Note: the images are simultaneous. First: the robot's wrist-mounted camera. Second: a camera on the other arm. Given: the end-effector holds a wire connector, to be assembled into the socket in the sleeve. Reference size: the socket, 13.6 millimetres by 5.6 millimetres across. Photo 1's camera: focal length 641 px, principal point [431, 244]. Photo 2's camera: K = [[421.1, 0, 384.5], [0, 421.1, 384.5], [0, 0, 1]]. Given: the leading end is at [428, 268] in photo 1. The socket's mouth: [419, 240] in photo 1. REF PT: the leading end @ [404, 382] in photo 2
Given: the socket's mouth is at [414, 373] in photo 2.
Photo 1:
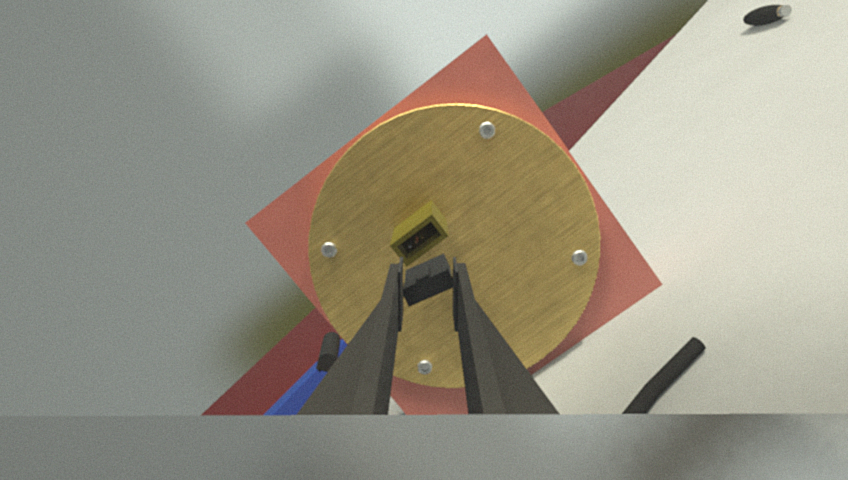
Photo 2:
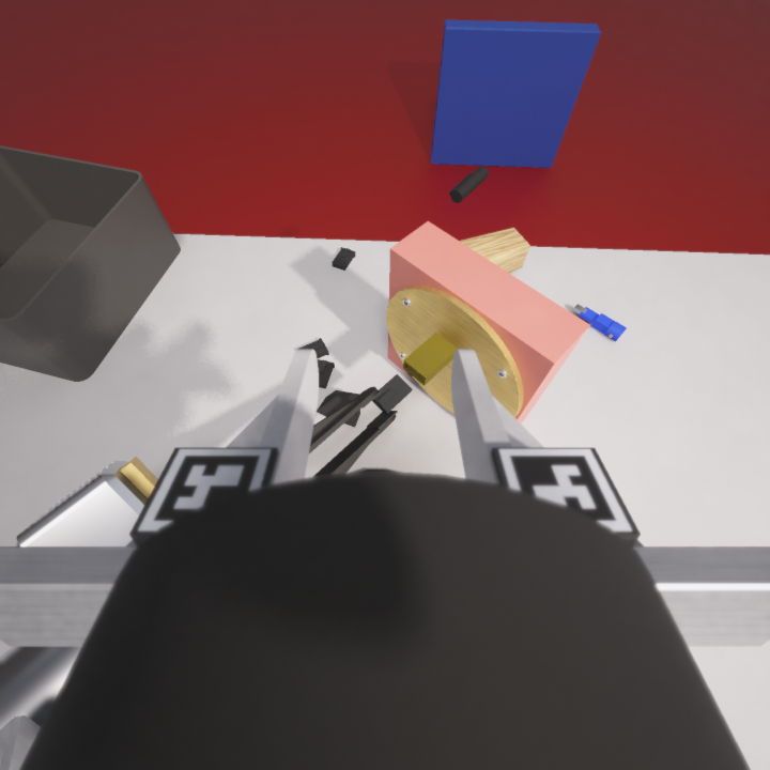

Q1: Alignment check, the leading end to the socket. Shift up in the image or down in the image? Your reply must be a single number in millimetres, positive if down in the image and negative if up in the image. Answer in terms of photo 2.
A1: 0
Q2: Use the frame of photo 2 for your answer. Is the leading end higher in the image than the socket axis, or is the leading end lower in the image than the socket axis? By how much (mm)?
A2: 0 mm
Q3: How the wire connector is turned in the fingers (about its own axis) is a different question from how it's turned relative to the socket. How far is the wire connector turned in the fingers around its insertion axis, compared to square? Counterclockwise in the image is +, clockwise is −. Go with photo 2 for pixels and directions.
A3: 24.5°
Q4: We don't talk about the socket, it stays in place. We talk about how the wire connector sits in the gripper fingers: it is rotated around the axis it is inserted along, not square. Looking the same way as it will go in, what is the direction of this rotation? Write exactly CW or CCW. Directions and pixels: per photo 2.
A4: CCW
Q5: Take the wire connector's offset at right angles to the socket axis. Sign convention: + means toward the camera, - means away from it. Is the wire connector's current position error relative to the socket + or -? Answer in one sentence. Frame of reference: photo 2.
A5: The error is -.
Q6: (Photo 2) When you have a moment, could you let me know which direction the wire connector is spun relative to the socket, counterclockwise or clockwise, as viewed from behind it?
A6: Clockwise
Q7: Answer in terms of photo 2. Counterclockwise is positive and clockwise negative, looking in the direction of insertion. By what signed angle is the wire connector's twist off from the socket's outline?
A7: -12.6°
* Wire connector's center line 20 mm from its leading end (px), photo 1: [428, 287]
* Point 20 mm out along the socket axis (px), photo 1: [418, 256]
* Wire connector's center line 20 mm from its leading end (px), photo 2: [380, 404]
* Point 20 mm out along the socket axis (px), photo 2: [389, 394]
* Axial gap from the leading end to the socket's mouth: 5 mm
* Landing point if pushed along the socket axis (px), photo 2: [410, 377]
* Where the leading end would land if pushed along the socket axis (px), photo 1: [428, 264]
